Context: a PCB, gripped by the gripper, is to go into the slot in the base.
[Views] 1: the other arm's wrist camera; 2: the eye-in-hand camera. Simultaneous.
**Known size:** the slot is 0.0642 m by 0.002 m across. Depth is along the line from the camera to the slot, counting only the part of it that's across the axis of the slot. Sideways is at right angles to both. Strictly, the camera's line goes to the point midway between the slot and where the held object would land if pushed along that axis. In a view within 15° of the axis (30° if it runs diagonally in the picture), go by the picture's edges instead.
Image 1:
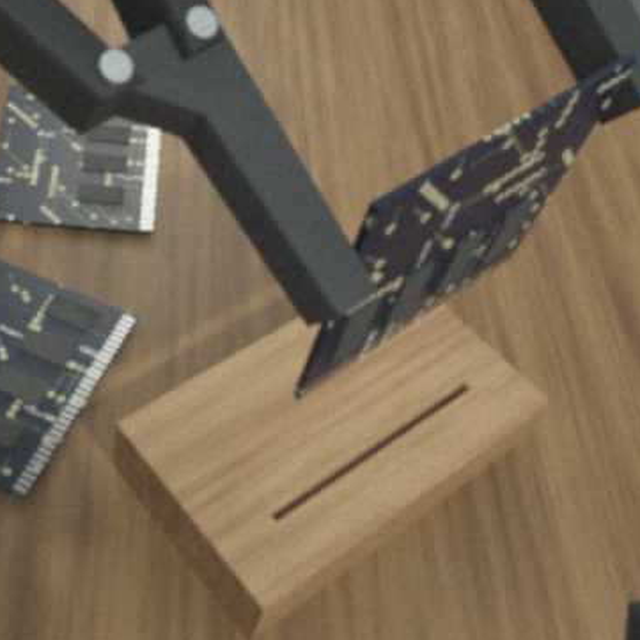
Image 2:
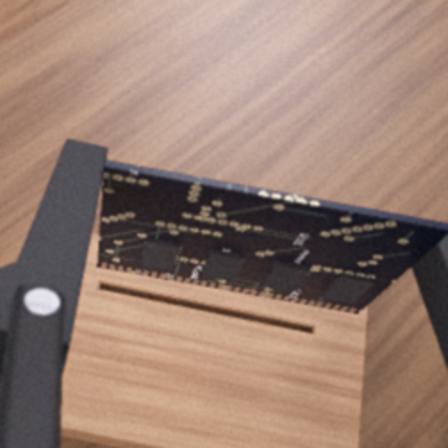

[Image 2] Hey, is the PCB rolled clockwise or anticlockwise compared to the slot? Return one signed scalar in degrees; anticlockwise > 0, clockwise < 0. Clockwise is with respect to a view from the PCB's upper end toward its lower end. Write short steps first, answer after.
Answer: Across its lower end, its midline runs from (101, 265) to (353, 310)
Matched to the slot, that would run from (102, 261) to (352, 314)
So it's rolled about 2° anticlockwise
Answer: 2
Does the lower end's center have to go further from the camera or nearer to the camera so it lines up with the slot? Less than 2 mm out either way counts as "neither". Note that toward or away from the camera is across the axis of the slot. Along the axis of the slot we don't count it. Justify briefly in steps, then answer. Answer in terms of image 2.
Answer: Image 2: lower end at (228, 288), slot at (207, 307)
Image 1: lower end at (408, 322), slot at (376, 446)
Let g be the gap along the axis, d the offset away from image 2's camera, and s the offset to the right in image 2
s ≈ 2.1 mm
In image 2 it looks 6.5 mm out along the axis: 0.29 g + 0.96 d - 0.02 s = 6.5
In image 1 it looks 25.6 mm out along the axis: 0.56 g - 0.58 d - 0.59 s = 25.6
Solving: g = 41.9 mm, d = -5.8 mm
Answer: Further
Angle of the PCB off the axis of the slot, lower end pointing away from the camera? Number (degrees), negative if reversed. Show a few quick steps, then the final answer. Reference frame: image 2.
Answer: If it were straight, the PCB would be seen about 19° from end-on
It's seen about 21° from end-on
Its upper end leans 21 - 19 = 2° further from the camera, so its lower end points nearer to the camera
Answer: -2
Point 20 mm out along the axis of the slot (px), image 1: (399, 401)
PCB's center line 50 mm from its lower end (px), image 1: (507, 138)
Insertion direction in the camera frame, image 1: [-0.06, 0.59, 0.81]
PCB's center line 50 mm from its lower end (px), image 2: (275, 202)
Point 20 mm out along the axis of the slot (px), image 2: (217, 289)
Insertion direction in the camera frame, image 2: [-0.11, 0.45, 0.89]
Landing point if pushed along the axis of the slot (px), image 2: (203, 327)
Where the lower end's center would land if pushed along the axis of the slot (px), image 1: (359, 428)
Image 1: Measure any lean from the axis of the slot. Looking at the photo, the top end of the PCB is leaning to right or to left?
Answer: right
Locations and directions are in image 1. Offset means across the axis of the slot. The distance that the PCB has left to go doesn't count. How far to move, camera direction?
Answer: 2.6 mm toward the camera.
